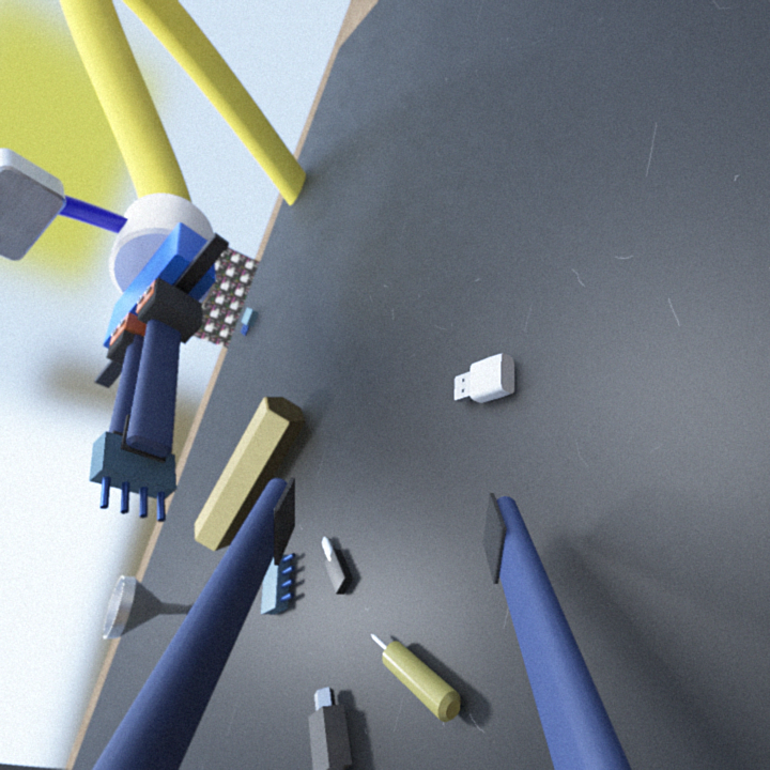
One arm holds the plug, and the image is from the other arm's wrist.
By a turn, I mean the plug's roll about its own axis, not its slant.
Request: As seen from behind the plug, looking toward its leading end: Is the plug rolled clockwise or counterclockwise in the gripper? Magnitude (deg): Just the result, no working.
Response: Counterclockwise, 4°
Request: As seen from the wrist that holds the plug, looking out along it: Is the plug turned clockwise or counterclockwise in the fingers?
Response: Counterclockwise
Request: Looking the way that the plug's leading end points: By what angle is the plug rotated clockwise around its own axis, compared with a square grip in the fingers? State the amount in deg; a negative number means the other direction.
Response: -4
